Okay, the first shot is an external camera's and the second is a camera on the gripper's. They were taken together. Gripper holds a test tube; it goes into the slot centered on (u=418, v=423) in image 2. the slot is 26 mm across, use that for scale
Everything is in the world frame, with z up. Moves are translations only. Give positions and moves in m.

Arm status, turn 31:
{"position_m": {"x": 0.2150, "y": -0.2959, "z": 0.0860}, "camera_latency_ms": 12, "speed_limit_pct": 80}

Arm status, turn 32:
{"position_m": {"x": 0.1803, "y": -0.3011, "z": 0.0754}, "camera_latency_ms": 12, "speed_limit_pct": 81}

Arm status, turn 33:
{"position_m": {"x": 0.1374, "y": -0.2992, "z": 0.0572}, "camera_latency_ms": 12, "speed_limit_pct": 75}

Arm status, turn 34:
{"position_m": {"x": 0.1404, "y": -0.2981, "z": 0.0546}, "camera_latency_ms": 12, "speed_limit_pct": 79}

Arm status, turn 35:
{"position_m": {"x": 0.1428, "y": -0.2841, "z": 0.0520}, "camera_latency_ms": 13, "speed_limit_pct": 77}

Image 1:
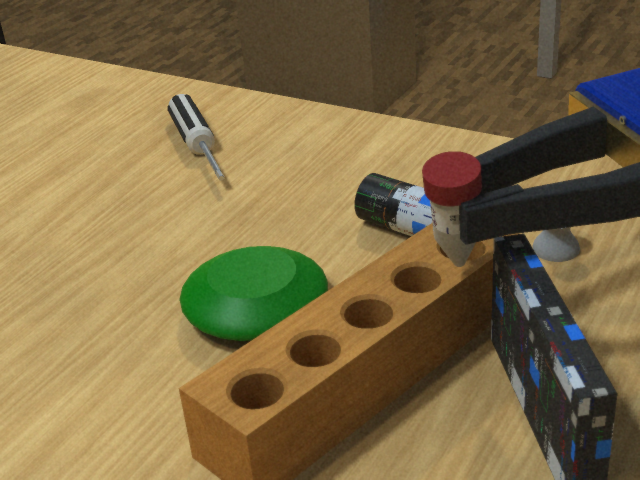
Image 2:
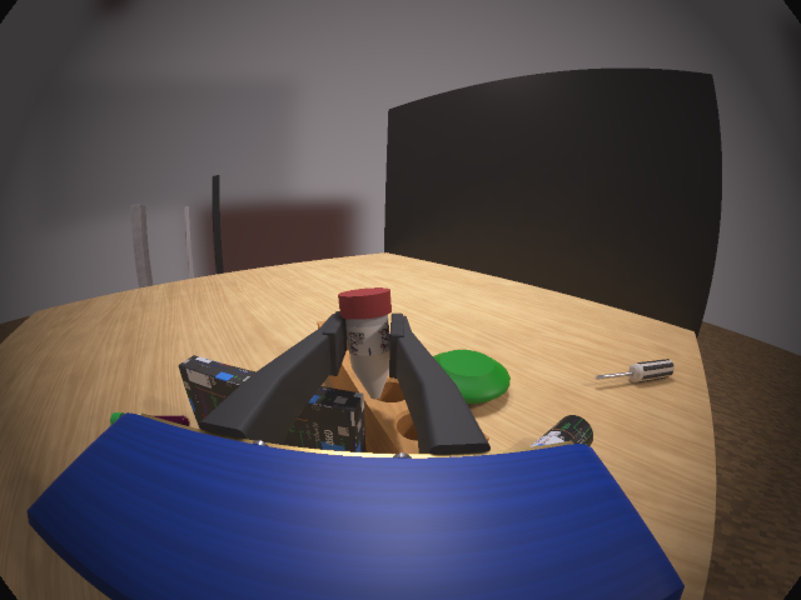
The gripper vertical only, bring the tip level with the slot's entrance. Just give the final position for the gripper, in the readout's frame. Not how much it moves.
{"x": 0.1428, "y": -0.2841, "z": 0.0434}
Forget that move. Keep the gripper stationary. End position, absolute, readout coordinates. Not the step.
{"x": 0.1428, "y": -0.2841, "z": 0.0520}
